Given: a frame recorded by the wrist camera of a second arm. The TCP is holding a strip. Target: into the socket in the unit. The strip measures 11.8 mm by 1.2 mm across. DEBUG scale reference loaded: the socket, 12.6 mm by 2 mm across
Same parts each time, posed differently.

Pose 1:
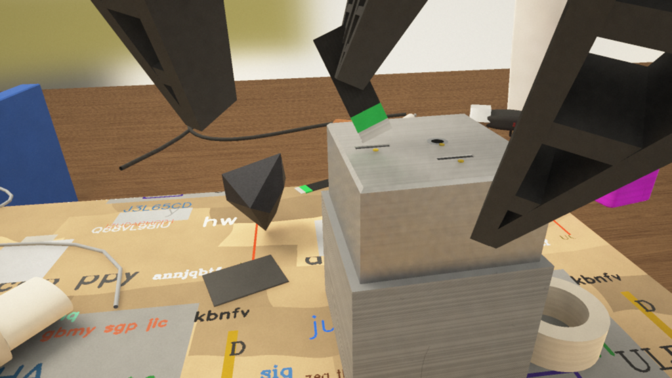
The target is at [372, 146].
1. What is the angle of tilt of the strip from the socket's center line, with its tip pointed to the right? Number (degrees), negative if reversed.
26.5

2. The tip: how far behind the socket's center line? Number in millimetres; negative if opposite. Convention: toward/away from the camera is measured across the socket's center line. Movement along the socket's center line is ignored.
0.5
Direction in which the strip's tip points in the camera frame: [0.45, 0.88, 0.17]

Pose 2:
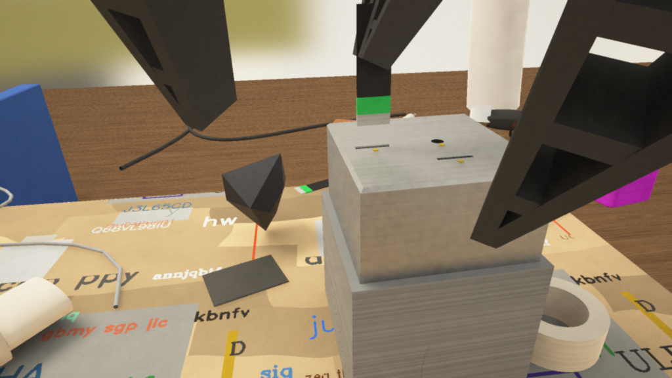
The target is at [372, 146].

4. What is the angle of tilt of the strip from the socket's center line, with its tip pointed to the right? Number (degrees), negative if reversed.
0.2

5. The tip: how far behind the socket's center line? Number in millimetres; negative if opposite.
0.0
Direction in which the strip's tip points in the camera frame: [0.03, 0.90, 0.44]

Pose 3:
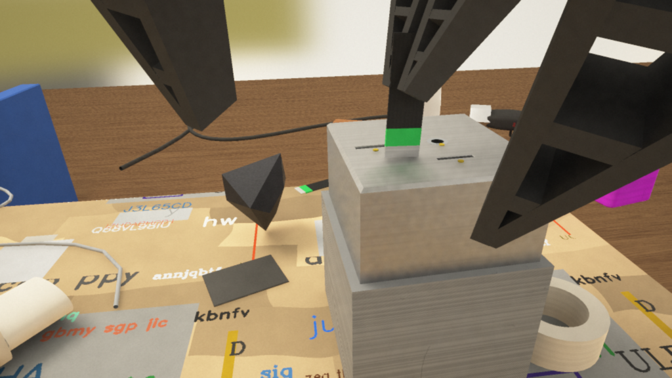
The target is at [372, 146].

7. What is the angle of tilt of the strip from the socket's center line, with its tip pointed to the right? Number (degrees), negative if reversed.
-2.4

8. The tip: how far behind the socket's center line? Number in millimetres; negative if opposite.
-10.3
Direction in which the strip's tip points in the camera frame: [-0.02, 0.90, 0.43]

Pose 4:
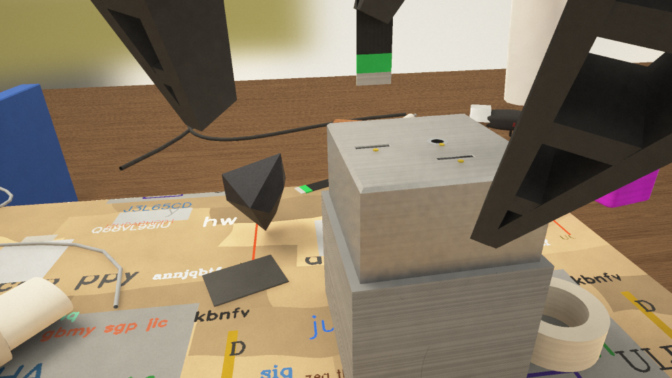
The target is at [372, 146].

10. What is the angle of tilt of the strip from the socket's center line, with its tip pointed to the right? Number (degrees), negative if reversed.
-0.1

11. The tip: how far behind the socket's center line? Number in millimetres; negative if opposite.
-0.1
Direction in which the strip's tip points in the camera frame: [0.02, 0.90, 0.44]

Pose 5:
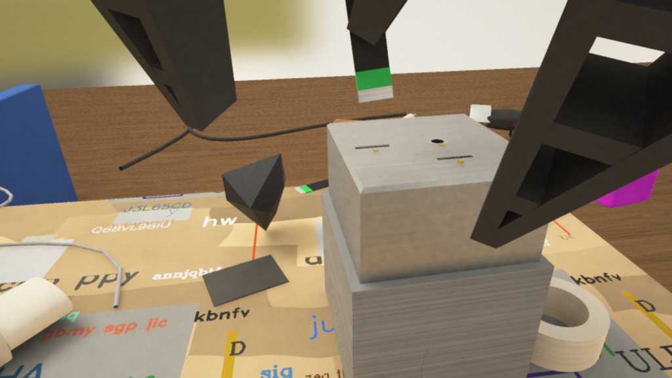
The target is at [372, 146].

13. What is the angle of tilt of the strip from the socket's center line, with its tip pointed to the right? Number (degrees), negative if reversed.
8.4

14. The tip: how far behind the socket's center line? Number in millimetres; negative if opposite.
-2.3
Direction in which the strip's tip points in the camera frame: [0.15, 0.96, 0.24]

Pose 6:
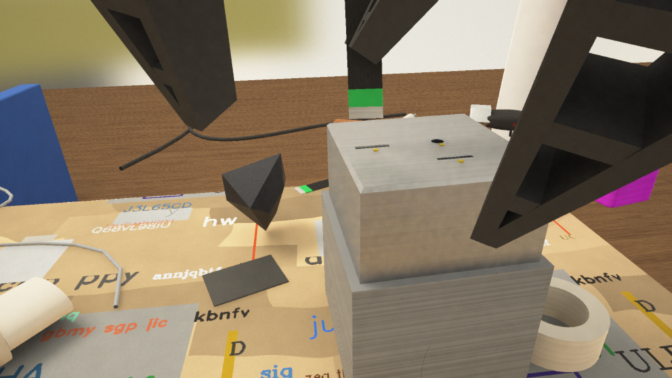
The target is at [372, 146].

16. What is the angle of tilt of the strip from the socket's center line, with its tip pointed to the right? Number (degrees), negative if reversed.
2.3

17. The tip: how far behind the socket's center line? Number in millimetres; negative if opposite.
-0.6
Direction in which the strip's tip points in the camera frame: [0.05, 0.96, 0.29]

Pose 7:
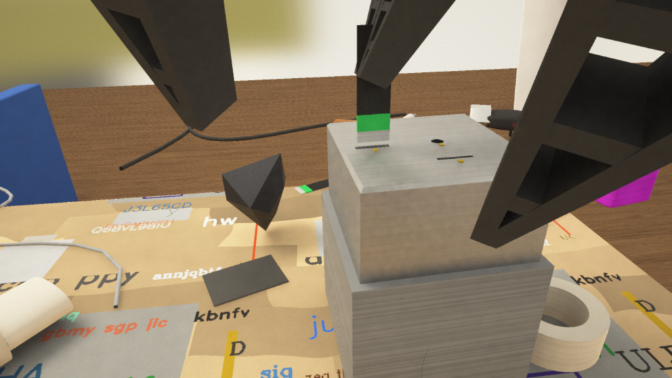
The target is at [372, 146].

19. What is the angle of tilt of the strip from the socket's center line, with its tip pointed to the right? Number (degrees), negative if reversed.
0.0

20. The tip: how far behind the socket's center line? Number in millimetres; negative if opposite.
0.0
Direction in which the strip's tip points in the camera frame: [0.02, 0.90, 0.44]

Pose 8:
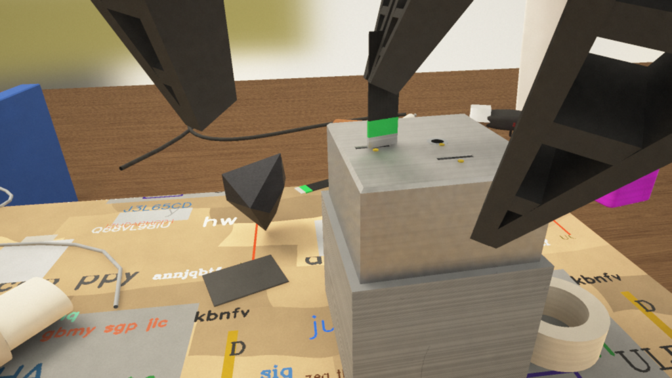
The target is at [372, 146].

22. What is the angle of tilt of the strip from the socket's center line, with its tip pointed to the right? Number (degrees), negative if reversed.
0.0

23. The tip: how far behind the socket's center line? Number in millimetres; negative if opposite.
0.8
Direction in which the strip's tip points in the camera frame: [0.02, 0.90, 0.44]
